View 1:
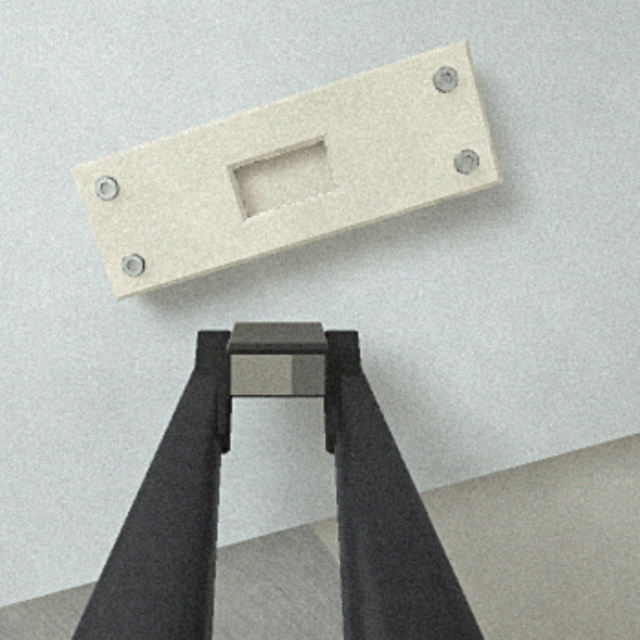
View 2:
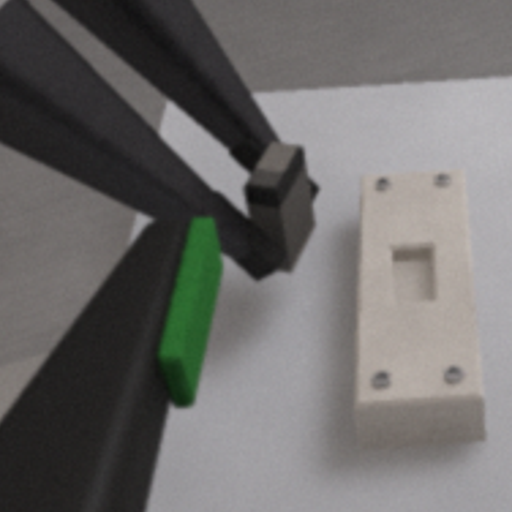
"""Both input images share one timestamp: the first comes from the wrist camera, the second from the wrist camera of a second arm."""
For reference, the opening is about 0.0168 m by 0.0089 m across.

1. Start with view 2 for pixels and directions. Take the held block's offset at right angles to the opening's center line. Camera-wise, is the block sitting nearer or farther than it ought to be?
farther

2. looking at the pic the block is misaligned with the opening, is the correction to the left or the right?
to the right

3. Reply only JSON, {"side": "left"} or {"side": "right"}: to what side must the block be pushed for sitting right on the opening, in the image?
{"side": "right"}

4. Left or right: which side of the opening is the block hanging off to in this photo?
left

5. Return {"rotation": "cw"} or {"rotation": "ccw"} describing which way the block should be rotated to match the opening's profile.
{"rotation": "ccw"}

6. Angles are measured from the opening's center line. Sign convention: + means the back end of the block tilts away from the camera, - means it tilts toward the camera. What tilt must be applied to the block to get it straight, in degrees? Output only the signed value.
+1.8

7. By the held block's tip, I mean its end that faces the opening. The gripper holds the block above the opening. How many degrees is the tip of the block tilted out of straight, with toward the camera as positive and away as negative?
-1.8°

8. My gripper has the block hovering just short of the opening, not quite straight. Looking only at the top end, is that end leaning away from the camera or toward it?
Toward the camera.
